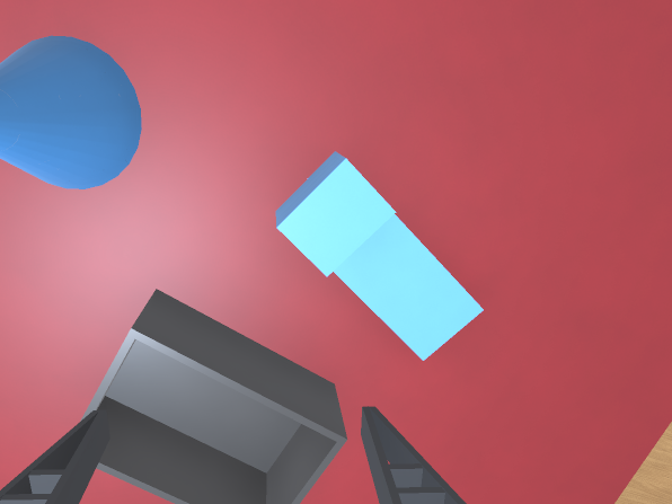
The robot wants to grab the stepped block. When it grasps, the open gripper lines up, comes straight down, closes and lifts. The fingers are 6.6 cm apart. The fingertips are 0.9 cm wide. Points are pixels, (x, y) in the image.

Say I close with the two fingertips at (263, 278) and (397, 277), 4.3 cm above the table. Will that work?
No.
